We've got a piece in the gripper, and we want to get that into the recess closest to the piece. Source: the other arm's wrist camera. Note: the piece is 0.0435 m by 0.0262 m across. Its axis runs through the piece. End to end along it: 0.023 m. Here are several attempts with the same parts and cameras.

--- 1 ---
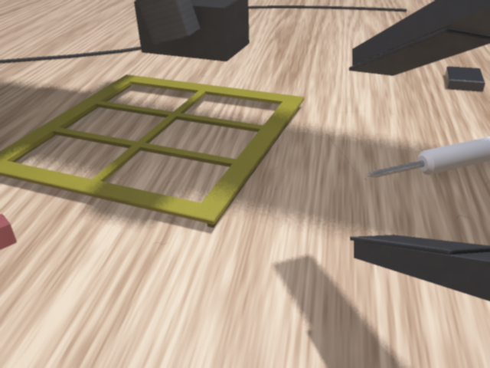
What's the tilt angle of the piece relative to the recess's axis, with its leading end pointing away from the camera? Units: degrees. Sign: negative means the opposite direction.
0
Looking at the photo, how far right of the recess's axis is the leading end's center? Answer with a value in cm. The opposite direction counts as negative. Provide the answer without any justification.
0.00
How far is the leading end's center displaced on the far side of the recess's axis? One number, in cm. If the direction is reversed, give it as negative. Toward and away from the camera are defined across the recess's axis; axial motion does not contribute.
0.00
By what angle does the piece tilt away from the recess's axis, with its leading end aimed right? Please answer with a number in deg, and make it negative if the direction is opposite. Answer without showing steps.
0
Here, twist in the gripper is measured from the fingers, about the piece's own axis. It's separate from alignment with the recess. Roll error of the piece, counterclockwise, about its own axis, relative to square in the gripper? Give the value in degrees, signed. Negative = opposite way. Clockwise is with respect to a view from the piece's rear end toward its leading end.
0
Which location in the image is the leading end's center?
(196, 48)
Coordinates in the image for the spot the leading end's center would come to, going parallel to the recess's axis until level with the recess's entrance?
(203, 135)

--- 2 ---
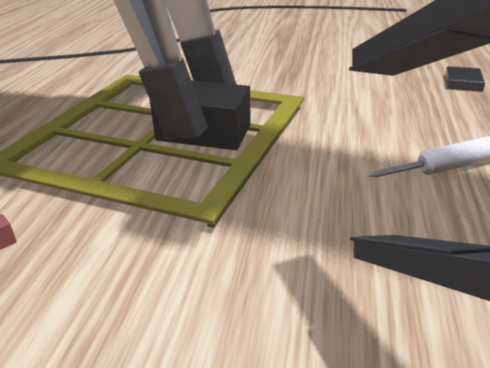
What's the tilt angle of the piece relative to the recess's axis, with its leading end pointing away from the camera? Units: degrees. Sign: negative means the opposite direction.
3
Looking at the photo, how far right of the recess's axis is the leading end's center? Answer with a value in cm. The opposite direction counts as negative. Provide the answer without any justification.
0.03
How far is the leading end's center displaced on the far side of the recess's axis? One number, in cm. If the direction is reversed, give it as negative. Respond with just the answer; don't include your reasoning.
0.03
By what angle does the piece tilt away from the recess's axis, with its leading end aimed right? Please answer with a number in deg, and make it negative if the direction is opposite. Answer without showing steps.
0
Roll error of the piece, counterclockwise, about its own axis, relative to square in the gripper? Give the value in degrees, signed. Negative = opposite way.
7
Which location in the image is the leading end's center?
(204, 133)
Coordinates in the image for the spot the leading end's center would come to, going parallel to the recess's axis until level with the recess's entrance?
(204, 135)
